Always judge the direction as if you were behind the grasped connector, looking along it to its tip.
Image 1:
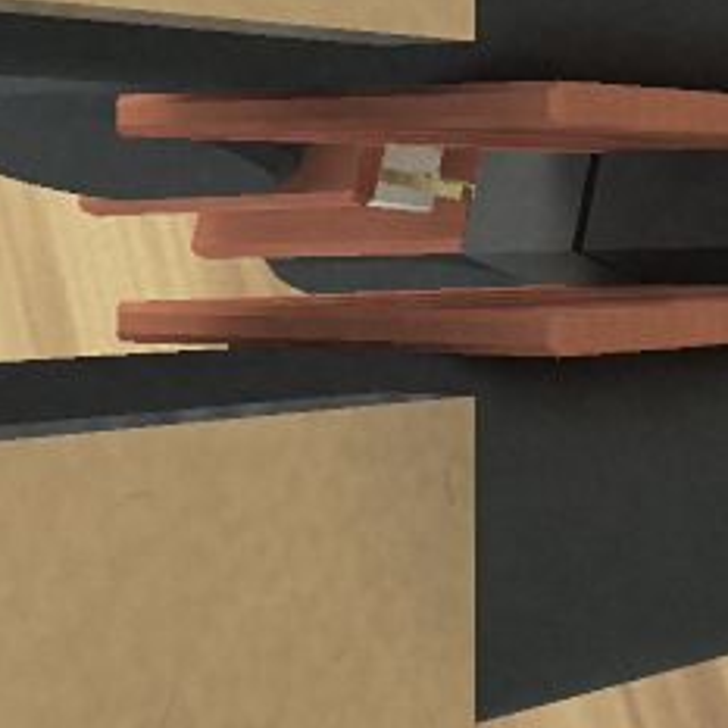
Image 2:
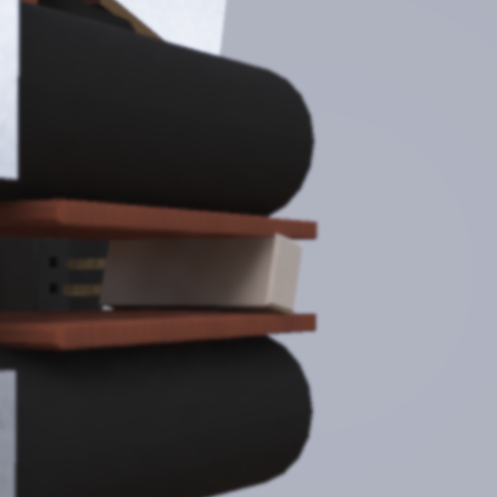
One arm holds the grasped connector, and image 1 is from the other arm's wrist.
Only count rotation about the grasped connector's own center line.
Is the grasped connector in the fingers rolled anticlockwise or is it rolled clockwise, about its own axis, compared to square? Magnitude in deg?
13 deg clockwise
